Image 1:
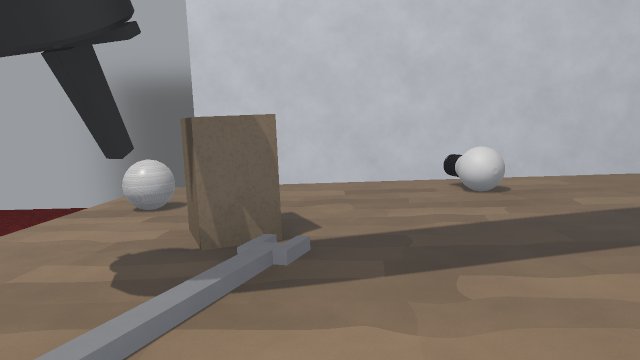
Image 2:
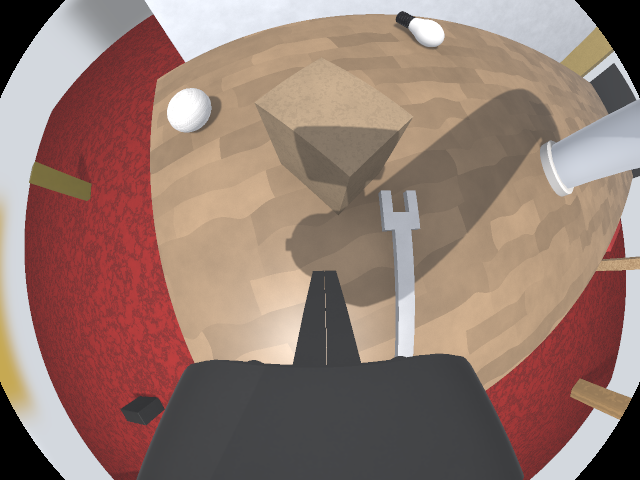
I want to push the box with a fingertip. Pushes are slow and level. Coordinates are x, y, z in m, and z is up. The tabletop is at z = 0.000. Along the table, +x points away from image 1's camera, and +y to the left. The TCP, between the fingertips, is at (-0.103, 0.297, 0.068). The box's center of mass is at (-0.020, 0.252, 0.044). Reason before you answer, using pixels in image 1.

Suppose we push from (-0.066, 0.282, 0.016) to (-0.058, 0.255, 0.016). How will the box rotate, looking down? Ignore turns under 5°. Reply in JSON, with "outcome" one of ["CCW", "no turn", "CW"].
Center of mass: (228, 176)
Path: (173, 229) to (217, 225)
Looking along the push, its line passes 0.035 m right of the center of mass.
Pushing on the right turns it counterclockwise.
Answer: {"outcome": "CCW"}
